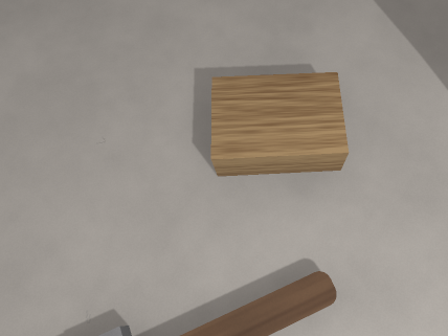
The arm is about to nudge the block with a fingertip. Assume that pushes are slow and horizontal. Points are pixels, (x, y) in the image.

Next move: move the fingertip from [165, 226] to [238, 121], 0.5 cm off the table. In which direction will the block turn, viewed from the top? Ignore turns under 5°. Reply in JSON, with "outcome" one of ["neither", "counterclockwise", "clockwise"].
{"outcome": "clockwise"}
